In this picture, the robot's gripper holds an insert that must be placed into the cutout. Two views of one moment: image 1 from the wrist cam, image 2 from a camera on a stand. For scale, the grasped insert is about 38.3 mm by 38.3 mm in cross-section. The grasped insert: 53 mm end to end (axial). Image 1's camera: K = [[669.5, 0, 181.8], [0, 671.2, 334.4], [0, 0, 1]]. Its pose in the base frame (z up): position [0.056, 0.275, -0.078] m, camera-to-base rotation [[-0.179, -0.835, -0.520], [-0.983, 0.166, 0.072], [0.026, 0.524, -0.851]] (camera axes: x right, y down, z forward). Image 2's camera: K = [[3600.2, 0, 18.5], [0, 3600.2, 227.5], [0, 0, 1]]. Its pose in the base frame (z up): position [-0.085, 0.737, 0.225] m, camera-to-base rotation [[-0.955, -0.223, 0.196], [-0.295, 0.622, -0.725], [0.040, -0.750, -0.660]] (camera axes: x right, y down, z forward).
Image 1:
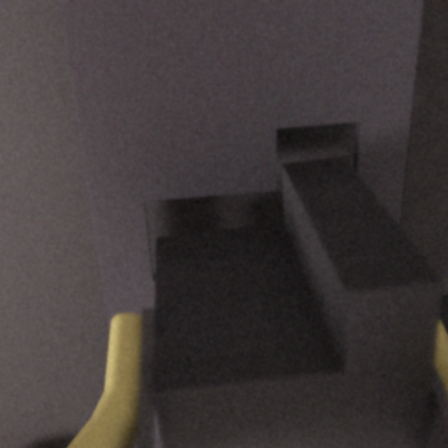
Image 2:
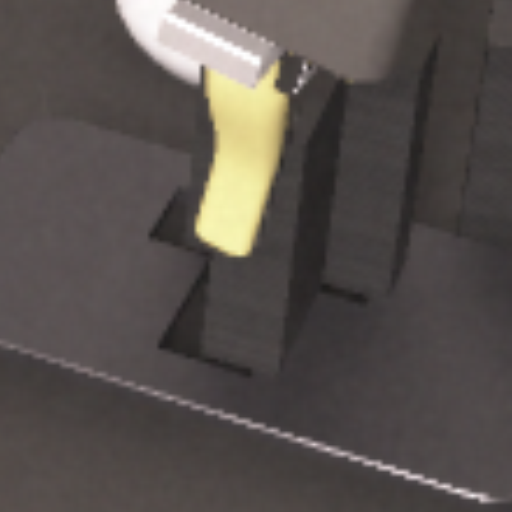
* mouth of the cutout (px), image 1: (250, 234)
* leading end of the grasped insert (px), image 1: (251, 257)
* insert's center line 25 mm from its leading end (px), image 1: (267, 318)
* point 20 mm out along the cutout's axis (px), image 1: (263, 278)
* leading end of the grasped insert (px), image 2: (273, 297)
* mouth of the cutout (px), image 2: (245, 289)
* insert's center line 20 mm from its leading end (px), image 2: (282, 212)
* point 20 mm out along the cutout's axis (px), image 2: (254, 204)
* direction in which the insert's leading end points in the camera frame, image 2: [-0.04, 0.75, 0.66]
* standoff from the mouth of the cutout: 0 mm
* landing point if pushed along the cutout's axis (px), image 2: (272, 297)
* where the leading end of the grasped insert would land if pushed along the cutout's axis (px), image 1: (251, 257)

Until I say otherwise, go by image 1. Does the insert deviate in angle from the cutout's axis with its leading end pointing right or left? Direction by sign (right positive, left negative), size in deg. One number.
0

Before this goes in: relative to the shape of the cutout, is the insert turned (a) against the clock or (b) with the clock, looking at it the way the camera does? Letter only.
a

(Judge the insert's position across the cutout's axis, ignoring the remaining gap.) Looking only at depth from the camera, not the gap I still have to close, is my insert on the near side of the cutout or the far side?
It's on the far side.

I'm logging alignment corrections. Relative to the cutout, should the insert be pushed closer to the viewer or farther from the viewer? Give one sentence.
It should be pushed closer to the viewer.

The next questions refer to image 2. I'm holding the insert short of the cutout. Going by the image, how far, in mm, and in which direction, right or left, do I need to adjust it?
5 mm, left
